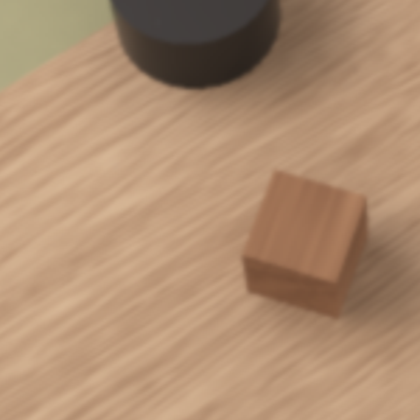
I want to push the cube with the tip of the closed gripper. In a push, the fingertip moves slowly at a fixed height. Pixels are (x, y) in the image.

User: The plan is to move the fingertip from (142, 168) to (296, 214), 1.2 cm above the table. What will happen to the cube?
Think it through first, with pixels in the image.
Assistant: In the image, it goes mostly right.
The center of mass is at (306, 244). Projected to the push's height, it's at (306, 249).
The push's line passes above the center of mass.
Pushing right, above the center of mass, turns it clockwise.
Answer: It slides, and turns clockwise by about 25° (seen from above).
